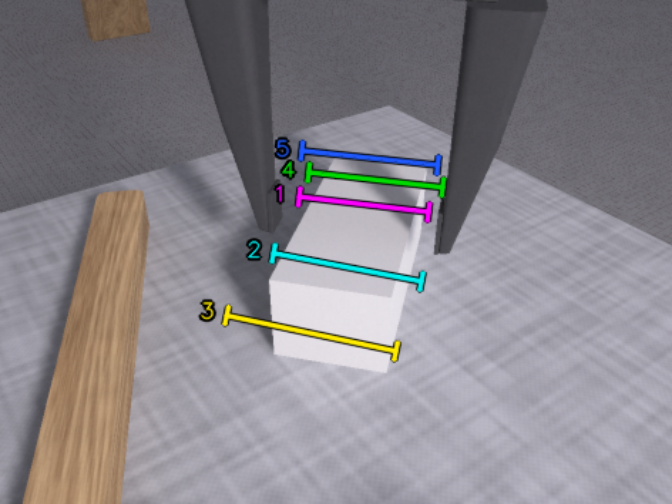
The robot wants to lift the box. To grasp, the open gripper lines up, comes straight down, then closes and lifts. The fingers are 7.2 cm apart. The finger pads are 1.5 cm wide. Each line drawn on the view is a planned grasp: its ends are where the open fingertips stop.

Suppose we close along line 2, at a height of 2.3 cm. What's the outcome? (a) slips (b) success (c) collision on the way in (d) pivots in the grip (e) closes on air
b
